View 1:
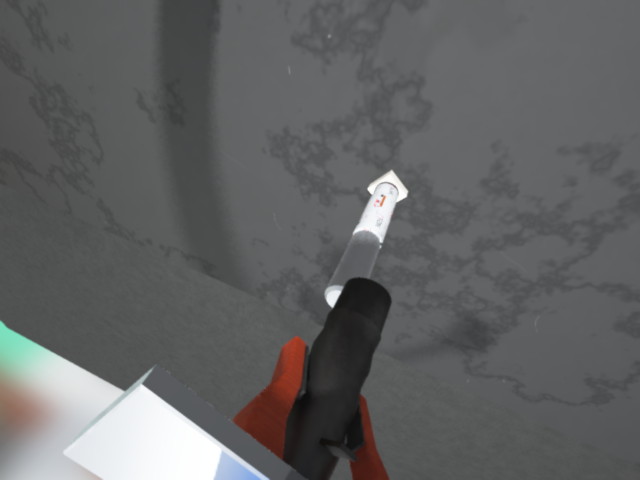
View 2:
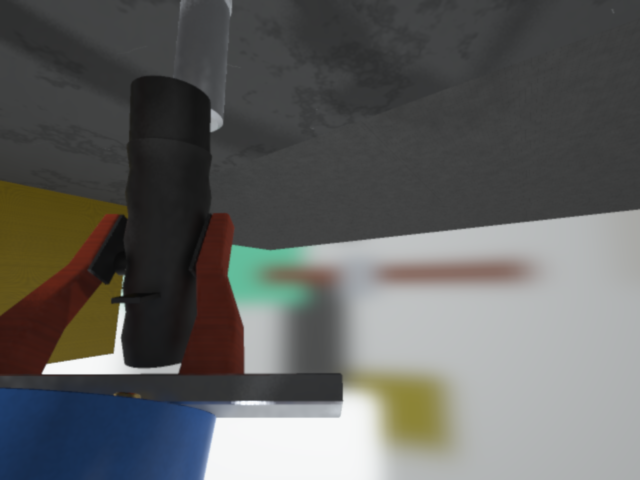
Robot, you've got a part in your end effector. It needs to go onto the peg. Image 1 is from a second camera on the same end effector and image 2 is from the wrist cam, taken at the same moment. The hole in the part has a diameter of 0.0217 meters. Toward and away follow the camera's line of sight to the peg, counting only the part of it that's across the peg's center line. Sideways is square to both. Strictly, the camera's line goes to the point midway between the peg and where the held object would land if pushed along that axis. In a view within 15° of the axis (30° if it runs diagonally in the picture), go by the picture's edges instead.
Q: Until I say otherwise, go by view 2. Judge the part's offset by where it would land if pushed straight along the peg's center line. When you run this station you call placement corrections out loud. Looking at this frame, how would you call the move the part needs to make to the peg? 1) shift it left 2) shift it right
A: 2

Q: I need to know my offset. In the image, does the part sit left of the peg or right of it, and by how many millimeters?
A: Left of it, 9 mm

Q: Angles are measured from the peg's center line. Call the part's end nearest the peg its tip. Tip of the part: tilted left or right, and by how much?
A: Left by 3.7°

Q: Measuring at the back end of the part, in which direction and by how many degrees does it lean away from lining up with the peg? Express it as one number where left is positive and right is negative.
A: -3.7°

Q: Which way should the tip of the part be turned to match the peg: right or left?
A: Right

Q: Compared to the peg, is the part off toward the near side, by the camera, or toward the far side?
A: Toward the near side, 18 mm.

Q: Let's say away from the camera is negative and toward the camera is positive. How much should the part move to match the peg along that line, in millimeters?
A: -18 mm

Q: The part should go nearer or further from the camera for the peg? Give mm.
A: Further, 18 mm.

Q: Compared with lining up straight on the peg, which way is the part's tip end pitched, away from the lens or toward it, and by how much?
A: Toward the lens, 5.9°
